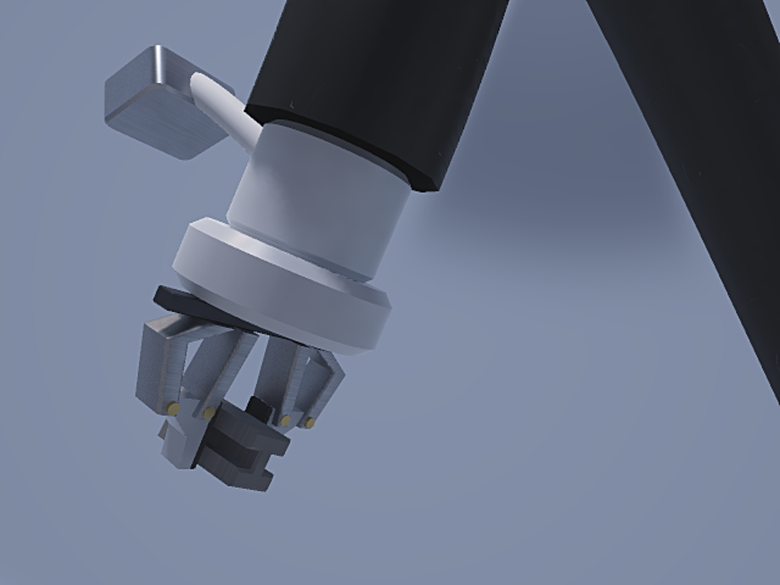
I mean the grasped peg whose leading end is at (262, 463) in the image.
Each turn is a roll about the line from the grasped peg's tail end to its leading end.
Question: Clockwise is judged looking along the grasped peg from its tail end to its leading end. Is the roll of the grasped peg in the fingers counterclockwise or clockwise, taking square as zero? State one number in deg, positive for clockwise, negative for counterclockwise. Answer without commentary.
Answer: -8

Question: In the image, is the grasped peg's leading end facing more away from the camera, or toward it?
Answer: toward

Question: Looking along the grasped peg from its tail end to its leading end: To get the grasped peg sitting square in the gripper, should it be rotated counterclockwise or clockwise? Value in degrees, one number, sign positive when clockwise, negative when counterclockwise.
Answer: 8
